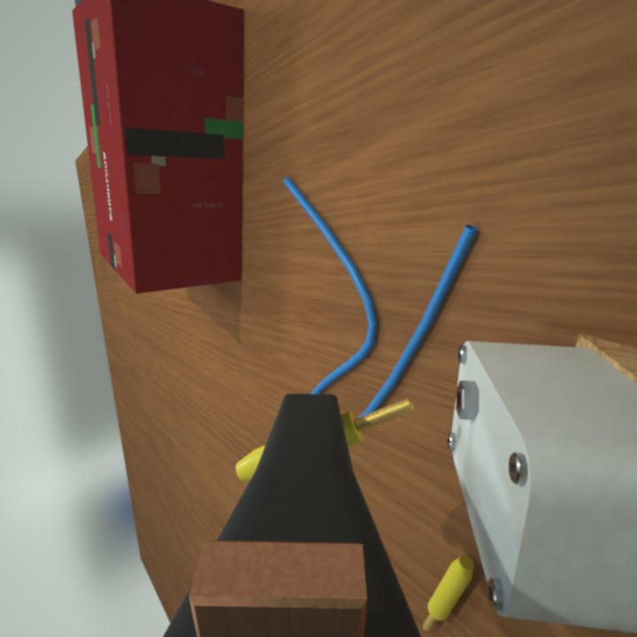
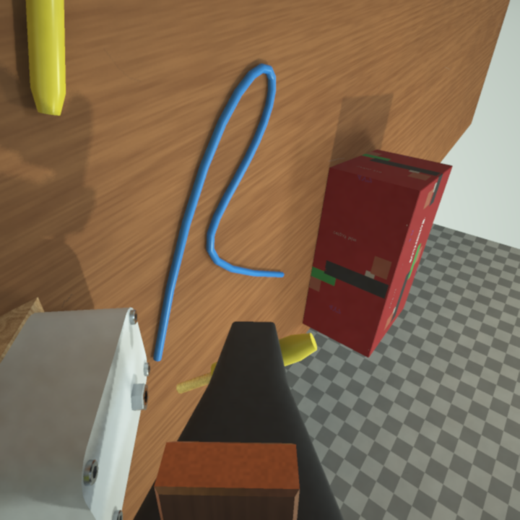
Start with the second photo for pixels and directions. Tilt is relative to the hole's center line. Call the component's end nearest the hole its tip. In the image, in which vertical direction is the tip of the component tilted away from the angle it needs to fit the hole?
Down
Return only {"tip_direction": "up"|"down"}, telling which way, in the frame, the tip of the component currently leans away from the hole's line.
{"tip_direction": "down"}
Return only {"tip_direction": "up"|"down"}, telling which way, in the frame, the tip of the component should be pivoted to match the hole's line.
{"tip_direction": "up"}
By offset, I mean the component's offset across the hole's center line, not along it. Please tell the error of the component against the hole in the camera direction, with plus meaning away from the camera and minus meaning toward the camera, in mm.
-1.9 mm
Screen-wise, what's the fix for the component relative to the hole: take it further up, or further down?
Take it further down on the screen.
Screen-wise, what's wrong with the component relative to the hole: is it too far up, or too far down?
It's too far up on the screen.
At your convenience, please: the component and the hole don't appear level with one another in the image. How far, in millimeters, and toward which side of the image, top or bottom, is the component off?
Toward the top, 1.9 mm
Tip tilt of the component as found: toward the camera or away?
As found, the tip is tilted 24.8° away from the camera.
